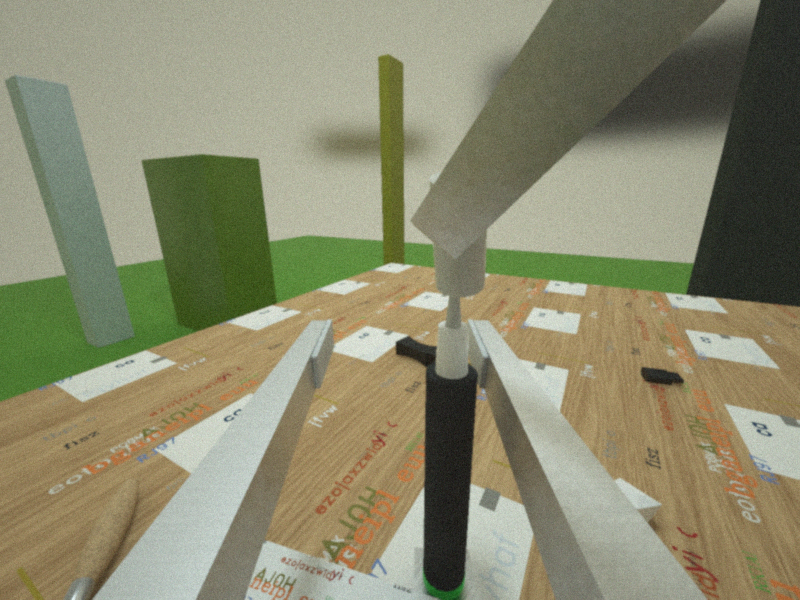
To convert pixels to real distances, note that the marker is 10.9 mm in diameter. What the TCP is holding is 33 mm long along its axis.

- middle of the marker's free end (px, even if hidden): (454, 293)
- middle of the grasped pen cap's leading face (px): (459, 284)
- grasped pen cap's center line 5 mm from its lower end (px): (459, 270)
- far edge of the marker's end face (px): (454, 291)
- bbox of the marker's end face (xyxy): [449, 291, 459, 294]
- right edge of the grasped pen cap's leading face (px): (484, 284)
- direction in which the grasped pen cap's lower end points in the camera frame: [0.11, 0.82, 0.56]
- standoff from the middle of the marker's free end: 3.1 mm
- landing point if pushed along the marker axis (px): (459, 294)
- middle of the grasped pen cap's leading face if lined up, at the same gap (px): (454, 283)
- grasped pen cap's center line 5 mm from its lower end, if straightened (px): (460, 268)
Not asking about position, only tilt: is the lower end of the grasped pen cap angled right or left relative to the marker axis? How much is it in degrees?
3° right
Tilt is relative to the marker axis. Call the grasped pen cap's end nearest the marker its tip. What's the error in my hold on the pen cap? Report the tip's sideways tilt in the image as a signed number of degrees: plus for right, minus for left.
3°
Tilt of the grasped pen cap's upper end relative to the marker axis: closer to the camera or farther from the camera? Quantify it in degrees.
17° closer
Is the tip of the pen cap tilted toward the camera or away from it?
away
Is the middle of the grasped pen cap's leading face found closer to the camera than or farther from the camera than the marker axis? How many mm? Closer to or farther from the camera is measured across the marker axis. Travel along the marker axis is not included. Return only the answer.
0.5 mm closer
